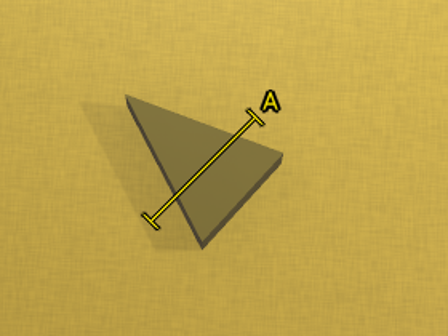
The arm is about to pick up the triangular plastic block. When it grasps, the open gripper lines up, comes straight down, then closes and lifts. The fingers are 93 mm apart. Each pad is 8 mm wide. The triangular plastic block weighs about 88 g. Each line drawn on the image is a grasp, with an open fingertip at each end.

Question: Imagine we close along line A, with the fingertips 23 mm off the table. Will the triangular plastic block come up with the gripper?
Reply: Yes
